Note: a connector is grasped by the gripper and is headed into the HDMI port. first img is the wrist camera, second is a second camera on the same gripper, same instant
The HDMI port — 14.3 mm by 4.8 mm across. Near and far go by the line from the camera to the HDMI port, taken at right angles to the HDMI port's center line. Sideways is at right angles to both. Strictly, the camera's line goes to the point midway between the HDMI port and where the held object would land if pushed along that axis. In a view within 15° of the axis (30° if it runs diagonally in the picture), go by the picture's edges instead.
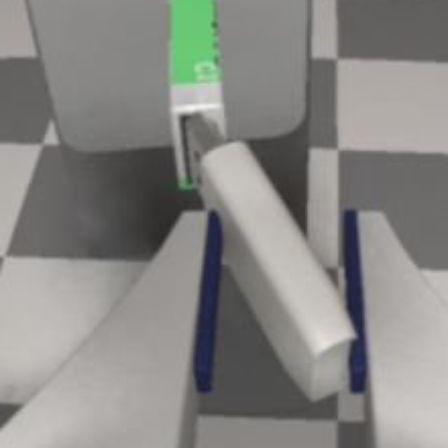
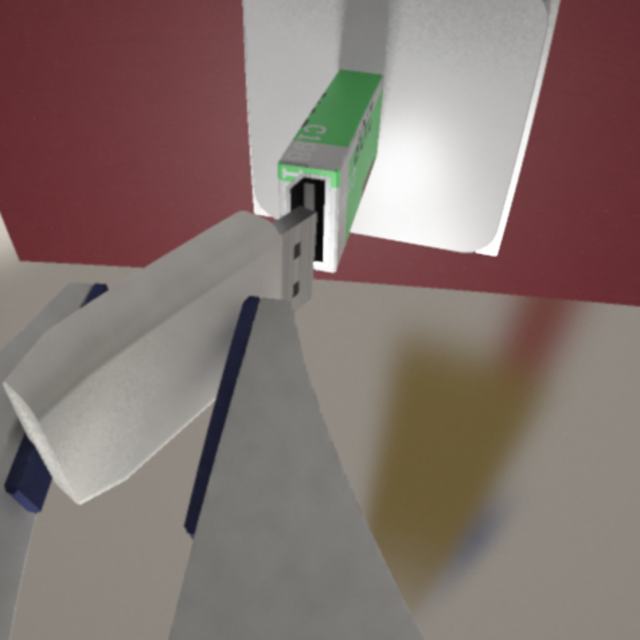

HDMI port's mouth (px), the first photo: (200, 149)
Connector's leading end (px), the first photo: (200, 144)
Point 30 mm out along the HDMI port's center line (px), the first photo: (210, 297)
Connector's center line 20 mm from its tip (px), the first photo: (256, 239)
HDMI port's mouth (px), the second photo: (307, 221)
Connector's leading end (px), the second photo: (302, 250)
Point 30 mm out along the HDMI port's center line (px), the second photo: (229, 396)
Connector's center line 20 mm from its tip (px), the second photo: (199, 325)
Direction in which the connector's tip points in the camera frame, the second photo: [0.52, -0.51, 0.69]
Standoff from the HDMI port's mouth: 2.4 mm
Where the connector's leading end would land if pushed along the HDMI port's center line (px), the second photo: (306, 240)
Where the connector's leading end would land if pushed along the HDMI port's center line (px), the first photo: (200, 134)
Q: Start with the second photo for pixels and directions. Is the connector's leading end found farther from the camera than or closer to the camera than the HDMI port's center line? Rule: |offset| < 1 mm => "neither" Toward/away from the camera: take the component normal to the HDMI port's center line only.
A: Farther
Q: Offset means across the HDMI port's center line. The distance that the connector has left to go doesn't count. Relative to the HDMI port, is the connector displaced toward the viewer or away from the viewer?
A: Away from the viewer
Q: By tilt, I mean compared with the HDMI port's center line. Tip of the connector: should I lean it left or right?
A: Left.
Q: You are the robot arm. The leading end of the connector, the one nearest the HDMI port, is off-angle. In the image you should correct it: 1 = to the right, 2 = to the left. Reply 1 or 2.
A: 2
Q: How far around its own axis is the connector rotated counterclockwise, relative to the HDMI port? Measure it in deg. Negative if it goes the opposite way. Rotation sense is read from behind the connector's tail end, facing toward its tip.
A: +1
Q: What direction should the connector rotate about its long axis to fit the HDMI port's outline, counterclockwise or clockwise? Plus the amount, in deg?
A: 1° clockwise
